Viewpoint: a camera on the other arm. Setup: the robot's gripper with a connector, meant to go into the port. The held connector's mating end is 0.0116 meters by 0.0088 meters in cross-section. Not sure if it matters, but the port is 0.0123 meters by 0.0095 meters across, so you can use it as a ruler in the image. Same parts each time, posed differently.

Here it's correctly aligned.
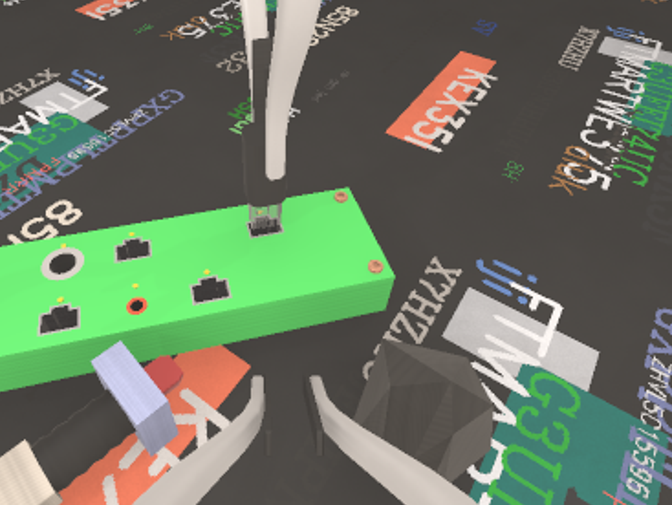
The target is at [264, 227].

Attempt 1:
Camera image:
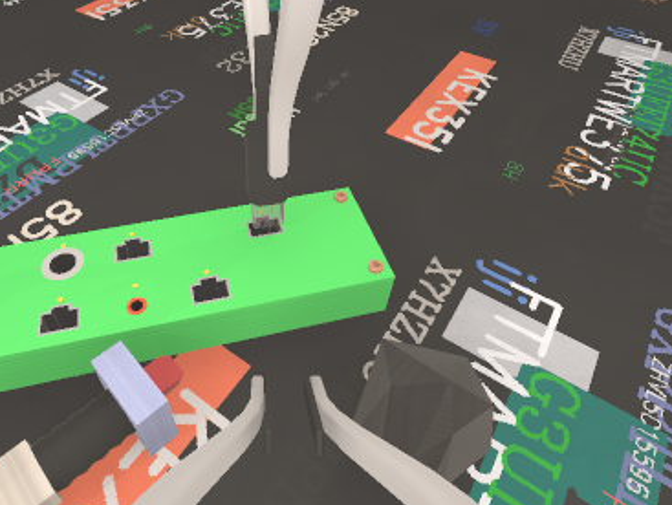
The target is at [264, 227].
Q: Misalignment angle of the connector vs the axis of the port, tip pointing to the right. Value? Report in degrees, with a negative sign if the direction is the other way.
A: 0

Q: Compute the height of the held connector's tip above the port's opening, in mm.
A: 5 mm

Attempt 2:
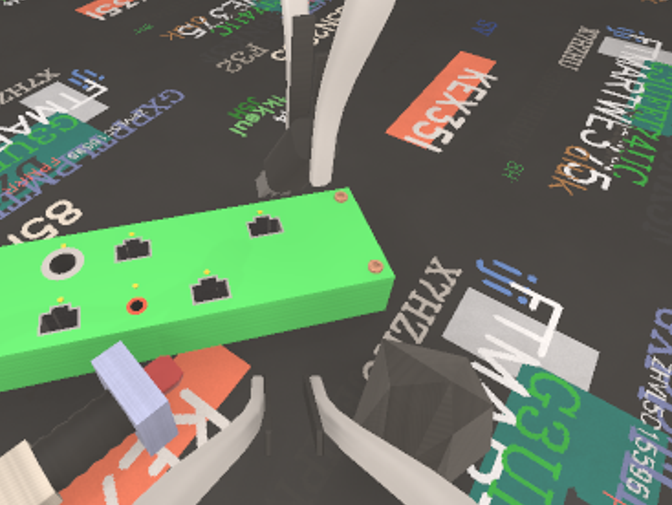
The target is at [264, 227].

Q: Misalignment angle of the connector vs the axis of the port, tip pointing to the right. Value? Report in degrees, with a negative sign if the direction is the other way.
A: -17

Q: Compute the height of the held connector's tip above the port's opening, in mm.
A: 21 mm

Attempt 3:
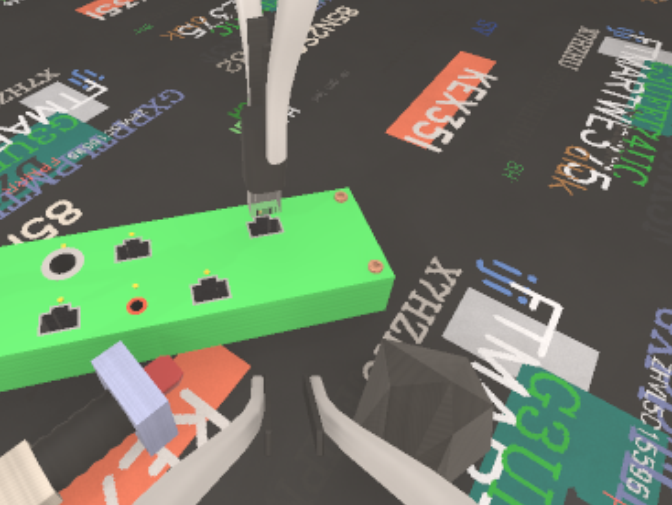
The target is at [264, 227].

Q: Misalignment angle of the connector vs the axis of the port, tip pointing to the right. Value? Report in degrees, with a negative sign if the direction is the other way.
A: 0

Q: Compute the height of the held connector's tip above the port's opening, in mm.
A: 10 mm

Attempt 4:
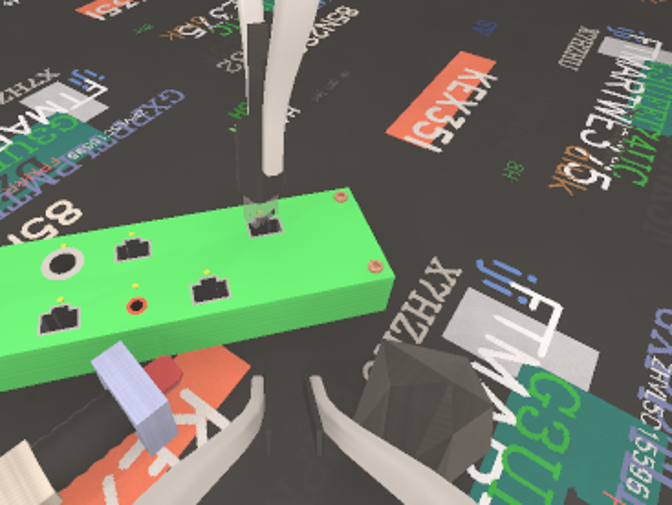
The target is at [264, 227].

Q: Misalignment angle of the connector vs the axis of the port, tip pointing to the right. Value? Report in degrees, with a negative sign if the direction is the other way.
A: 0

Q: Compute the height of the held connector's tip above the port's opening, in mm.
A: 10 mm

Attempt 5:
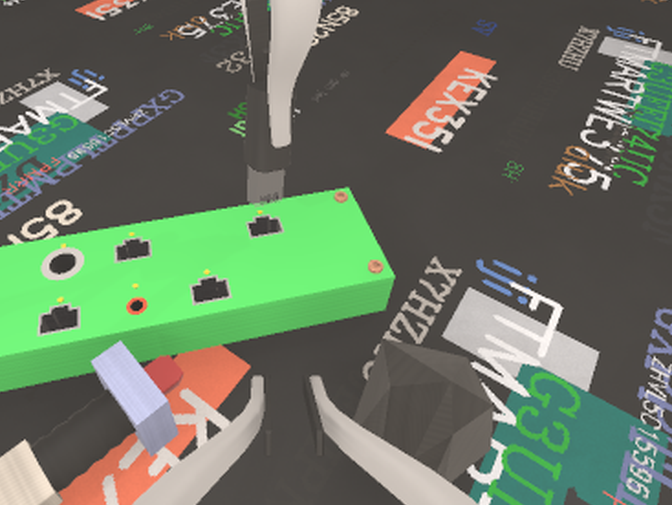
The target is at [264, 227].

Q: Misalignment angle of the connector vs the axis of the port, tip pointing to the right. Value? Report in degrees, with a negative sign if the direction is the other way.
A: -3

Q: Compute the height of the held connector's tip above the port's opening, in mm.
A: 17 mm

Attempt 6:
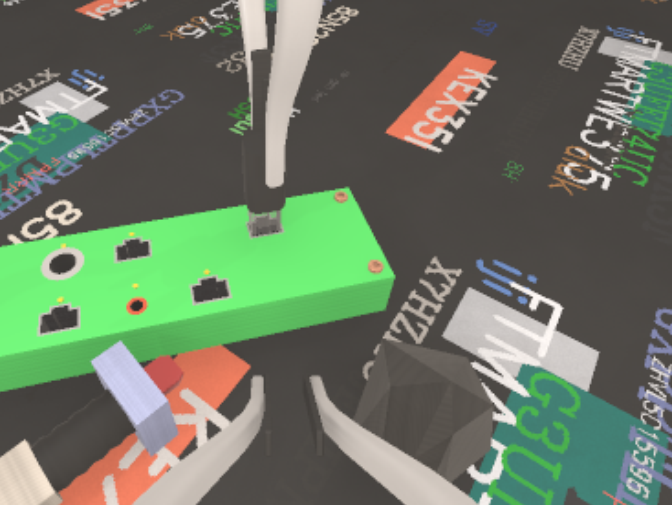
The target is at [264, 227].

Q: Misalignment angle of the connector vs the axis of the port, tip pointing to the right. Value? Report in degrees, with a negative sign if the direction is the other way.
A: 0

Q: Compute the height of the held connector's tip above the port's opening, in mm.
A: 0 mm

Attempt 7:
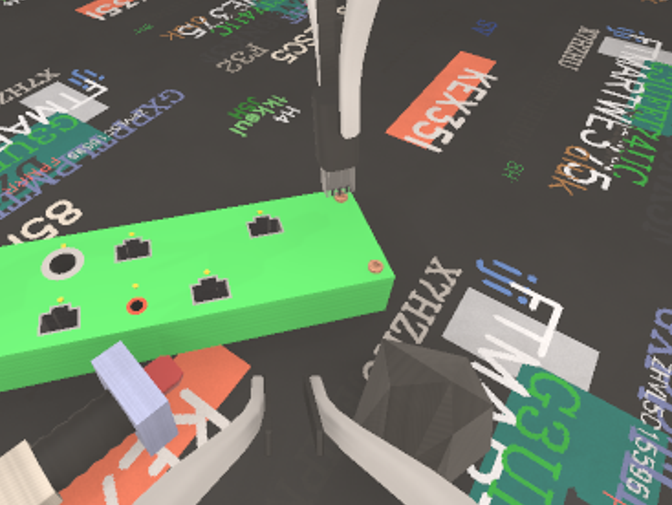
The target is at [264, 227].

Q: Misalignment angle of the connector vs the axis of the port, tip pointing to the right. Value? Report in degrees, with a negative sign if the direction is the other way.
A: 7

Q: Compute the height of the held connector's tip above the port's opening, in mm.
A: 12 mm
